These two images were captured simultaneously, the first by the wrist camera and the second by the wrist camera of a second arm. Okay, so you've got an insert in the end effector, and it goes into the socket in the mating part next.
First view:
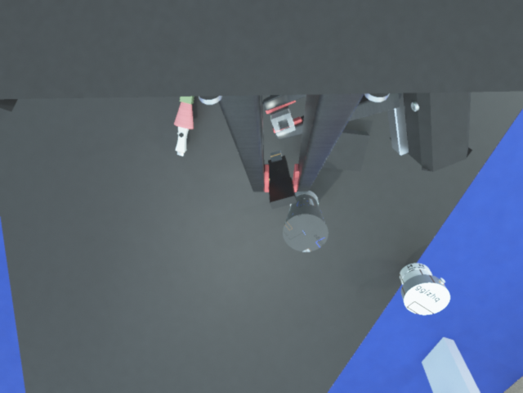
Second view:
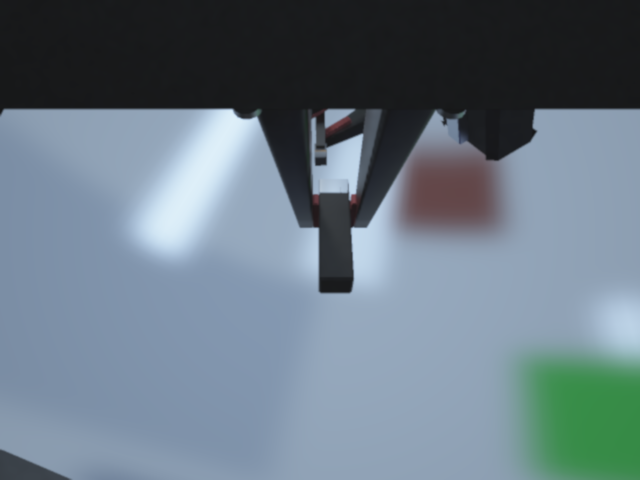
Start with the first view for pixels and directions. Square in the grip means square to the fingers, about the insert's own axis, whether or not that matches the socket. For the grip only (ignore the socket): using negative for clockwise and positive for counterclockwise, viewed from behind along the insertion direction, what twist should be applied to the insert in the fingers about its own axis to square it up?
-17°

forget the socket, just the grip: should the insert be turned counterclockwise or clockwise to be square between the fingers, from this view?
clockwise

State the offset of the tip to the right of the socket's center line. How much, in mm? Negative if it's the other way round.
-6

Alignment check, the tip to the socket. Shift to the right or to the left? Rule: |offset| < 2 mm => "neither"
right

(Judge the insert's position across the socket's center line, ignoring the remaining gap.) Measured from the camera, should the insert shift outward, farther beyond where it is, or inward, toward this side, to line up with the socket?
Inward

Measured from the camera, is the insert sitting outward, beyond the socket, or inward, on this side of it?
Outward

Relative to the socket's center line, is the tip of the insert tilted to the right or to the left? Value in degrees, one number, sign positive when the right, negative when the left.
0
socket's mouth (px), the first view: (283, 125)
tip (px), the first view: (276, 155)
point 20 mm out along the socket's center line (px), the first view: (286, 143)
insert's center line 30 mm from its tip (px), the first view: (281, 193)
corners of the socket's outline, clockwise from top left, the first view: (277, 122), (286, 118), (289, 127), (280, 130)
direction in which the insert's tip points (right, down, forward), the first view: [-0.03, -0.61, 0.79]
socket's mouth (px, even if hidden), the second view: (333, 188)
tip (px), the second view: (320, 161)
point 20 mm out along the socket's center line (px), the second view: (332, 149)
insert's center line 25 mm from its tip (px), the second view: (320, 120)
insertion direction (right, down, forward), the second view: [0.00, 0.83, -0.56]
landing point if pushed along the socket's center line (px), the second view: (320, 200)
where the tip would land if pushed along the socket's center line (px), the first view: (274, 136)
